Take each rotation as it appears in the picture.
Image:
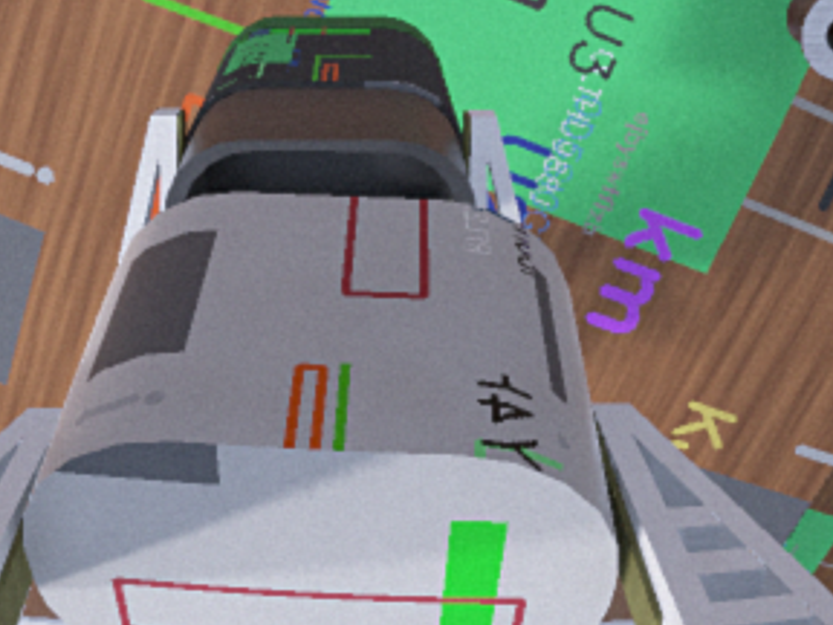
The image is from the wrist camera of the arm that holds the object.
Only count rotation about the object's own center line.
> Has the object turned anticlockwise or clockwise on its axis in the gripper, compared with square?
clockwise
